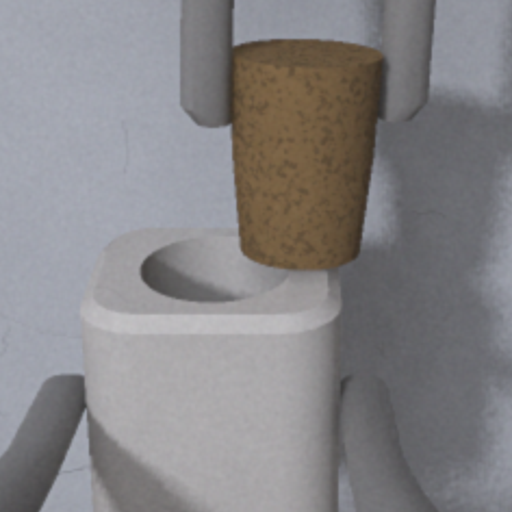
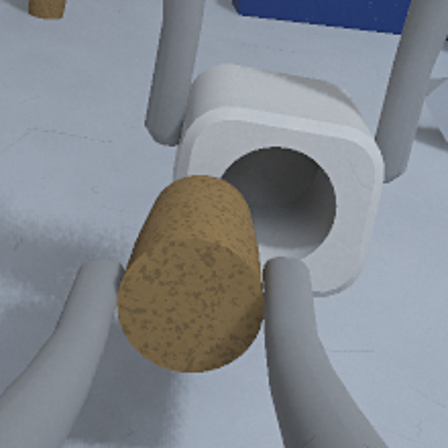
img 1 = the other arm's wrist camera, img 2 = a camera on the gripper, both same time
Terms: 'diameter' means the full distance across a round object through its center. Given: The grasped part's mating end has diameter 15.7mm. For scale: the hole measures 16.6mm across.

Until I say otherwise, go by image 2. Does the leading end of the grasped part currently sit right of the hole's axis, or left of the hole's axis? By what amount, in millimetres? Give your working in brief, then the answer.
Leading end at (200, 222), hole at (274, 206)
Gap along the axis ≈ 0.6 mm
Pushed straight in, it lands at (200, 220)
Its miss has a component of 74.6 px left
Scale that way ≈ 7.51 px/mm
Offset = 74.6 / 7.51 = 9.9 mm
Answer: 9.9 mm left
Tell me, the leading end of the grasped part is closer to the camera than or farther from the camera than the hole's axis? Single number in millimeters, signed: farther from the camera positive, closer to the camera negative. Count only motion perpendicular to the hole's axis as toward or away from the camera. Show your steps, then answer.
Image 2: leading end at (200, 222), hole at (274, 206)
Image 1: leading end at (300, 248), hole at (215, 267)
Let g be the gap along the axis, d the offset away from image 2's camera, and s the offset to the right in image 2
s ≈ -9.9 mm
In image 2 it looks 0.5 mm out along the axis: 0.34 g + 0.93 d + 0.09 s = 0.5
In image 1 it looks 1.9 mm out along the axis: 0.9 g + 0.43 d - 0.08 s = 1.9
Solving: g = 0.6 mm, d = 1.3 mm
Answer: 1.3
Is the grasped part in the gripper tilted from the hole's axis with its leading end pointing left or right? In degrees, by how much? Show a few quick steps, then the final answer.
Leading end at (200, 222)
20 mm back along its center line: (191, 296)
If it were straight, that would be at (198, 285)
The difference has a component of 7.7 px left
At about 8.74 px/mm, that's 7.7 / 8.74 = 0.9 mm
Its tail end leans asin(0.9 / 20) = 3° that way, so its leading end points right
Answer: 3 deg right
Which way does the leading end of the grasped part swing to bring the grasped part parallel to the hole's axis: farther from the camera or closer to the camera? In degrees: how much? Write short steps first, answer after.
If it were straight, the grasped part would be seen about 21° from end-on
It's seen about 25° from end-on
Its tail end leans 25 - 21 = 4° farther from the camera, so its leading end points closer to the camera
Answer: 4 deg farther
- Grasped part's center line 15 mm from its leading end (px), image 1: (304, 119)
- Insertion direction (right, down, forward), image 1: [0.00, 0.95, 0.32]
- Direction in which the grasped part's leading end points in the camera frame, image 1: [-0.03, 0.97, 0.25]
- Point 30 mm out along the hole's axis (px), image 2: (290, 304)
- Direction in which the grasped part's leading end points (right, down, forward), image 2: [0.01, -0.23, 0.97]
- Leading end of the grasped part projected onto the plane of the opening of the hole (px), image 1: (300, 253)
